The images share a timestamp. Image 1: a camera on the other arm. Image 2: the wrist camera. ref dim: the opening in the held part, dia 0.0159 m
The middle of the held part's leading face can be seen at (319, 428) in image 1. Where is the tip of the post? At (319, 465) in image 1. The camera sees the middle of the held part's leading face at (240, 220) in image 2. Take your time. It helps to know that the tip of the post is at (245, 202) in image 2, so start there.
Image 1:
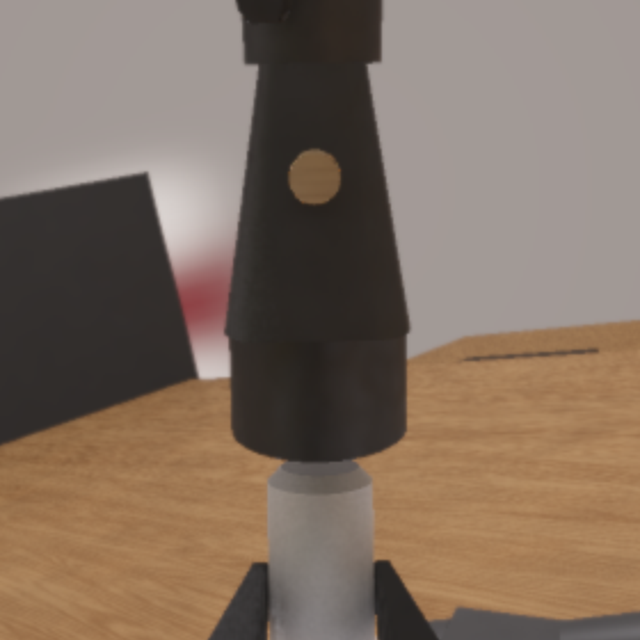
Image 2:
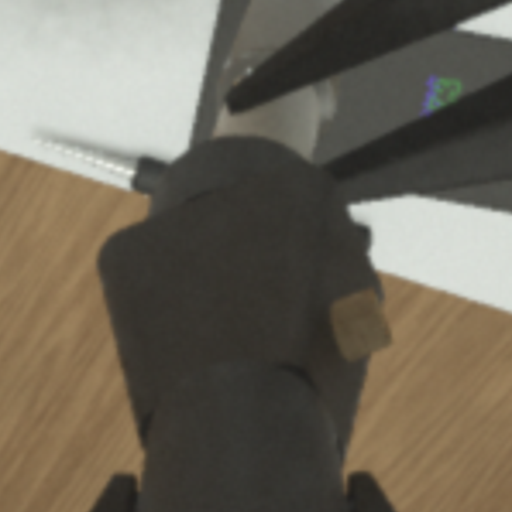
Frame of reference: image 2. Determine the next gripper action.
Swing the held part's back end 7° to the left and 5° further from the camera, pivoting on its leading end. Then slide it straight on.
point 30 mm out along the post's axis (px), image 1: (316, 260)
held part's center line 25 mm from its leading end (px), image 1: (316, 260)
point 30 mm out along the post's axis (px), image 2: (212, 318)
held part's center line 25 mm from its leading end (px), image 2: (241, 310)
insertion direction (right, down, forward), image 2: [0.14, -0.26, 0.96]
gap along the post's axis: 5.5 mm
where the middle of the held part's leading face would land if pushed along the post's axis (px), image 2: (245, 202)
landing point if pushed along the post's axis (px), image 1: (319, 465)

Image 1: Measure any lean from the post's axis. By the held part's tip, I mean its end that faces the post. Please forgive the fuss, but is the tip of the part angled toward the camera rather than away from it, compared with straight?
No

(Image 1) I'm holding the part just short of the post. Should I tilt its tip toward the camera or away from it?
Toward the camera.
